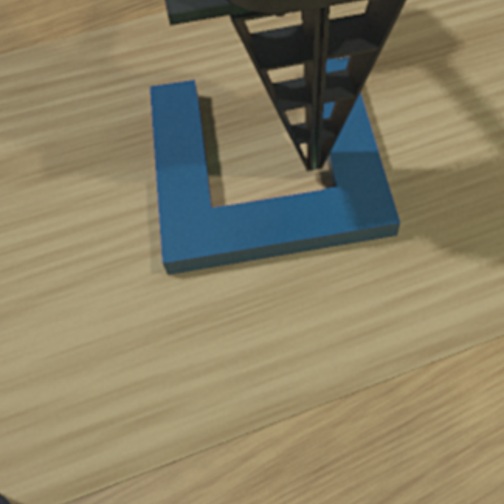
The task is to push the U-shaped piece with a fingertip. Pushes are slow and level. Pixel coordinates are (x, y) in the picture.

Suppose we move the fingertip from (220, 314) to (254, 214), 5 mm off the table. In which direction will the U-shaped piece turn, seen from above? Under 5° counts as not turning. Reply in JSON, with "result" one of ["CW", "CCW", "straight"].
{"result": "straight"}

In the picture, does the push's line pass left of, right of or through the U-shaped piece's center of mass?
Through it

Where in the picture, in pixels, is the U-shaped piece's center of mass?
(269, 171)

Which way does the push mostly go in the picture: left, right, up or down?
up
